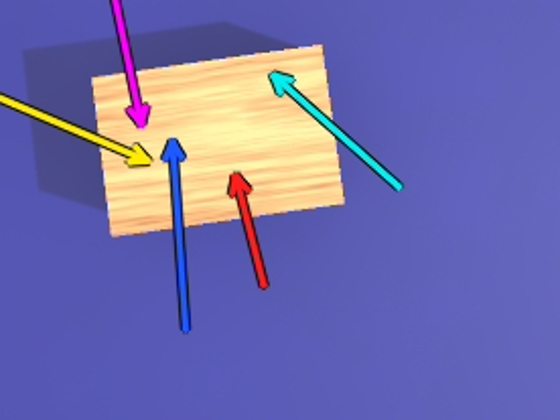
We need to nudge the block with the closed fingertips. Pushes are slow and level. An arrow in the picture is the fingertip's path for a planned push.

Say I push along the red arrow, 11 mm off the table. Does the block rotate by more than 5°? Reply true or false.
false

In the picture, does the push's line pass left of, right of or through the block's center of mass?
Through it

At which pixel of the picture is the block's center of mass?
(224, 138)

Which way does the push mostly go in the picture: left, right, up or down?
up
